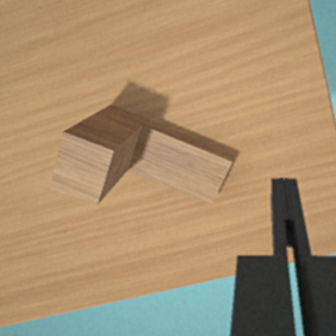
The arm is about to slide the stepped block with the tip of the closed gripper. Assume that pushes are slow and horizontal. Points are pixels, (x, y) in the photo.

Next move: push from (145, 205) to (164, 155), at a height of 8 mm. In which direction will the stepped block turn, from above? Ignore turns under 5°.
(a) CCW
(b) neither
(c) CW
a
